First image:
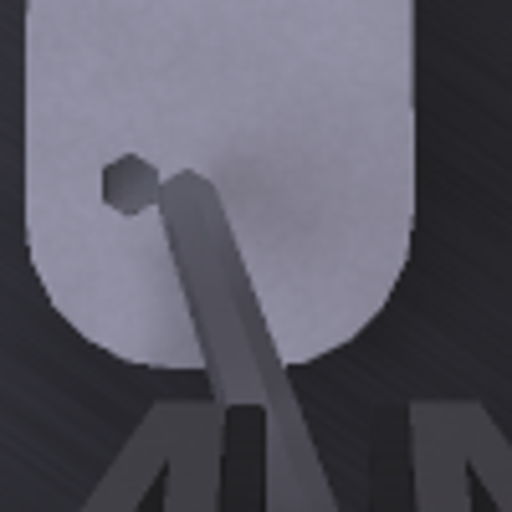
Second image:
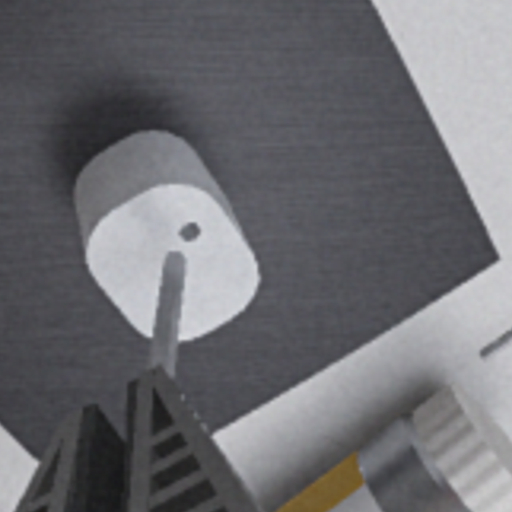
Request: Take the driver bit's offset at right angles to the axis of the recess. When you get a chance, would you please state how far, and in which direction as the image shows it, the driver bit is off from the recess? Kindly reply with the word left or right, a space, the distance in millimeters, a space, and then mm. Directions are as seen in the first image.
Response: right 4 mm
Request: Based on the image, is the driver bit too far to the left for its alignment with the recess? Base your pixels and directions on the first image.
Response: No
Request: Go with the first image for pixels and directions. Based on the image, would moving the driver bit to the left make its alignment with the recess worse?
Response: No
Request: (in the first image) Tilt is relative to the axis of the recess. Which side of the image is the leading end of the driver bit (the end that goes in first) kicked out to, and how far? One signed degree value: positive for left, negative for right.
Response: 8°
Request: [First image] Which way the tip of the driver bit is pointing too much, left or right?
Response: It points too much to the left.
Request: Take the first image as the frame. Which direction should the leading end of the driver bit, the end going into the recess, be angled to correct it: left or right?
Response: right
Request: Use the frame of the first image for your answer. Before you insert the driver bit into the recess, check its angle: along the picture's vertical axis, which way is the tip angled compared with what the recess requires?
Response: Up
